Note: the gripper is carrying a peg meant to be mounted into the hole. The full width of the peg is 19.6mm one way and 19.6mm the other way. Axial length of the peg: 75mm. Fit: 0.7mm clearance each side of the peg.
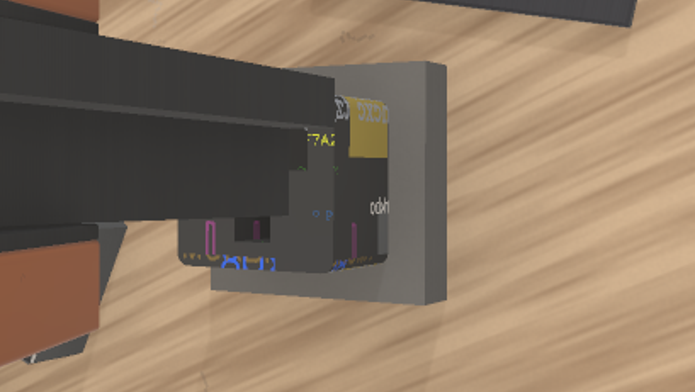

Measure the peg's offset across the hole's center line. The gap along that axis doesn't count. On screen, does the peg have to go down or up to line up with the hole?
Down
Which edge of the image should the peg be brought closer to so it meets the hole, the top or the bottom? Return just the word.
bottom
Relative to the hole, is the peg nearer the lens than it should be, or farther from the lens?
Nearer
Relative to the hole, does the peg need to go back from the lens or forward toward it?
Back from the lens, 18.9 mm.
